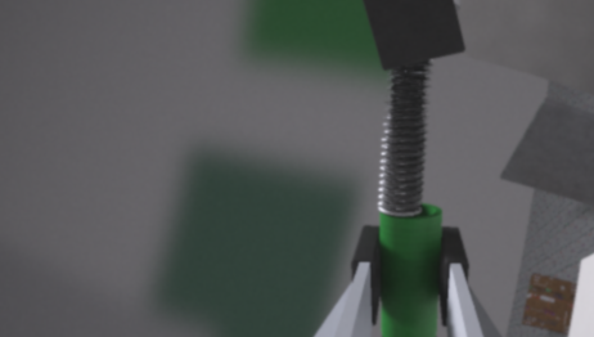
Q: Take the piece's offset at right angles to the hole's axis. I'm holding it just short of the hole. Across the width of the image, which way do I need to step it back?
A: To the right.
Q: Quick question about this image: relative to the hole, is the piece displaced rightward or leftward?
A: It's displaced leftward.
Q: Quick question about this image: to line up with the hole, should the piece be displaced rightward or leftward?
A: It should be displaced rightward.
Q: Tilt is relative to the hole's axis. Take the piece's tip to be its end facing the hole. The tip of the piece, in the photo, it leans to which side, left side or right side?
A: left
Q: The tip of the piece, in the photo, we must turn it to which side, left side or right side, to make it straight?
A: right
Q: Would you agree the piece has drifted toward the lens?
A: Yes
